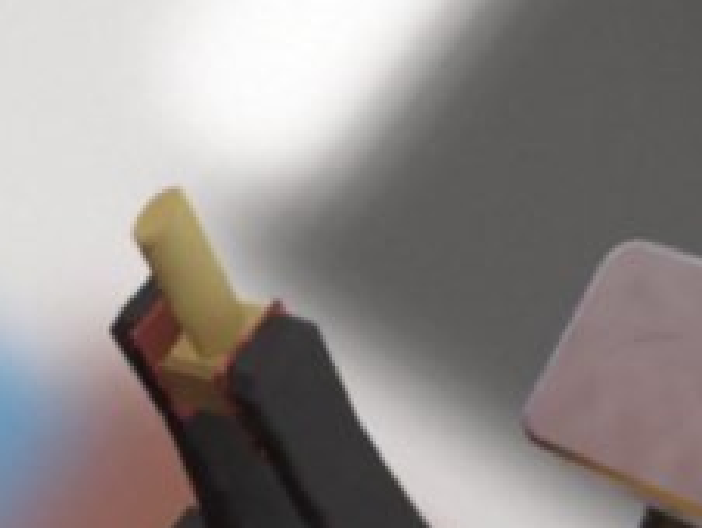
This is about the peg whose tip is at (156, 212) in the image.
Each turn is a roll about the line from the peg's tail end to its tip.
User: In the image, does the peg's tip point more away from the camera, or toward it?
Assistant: toward
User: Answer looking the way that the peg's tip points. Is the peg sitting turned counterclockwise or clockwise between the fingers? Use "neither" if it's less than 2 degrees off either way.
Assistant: clockwise
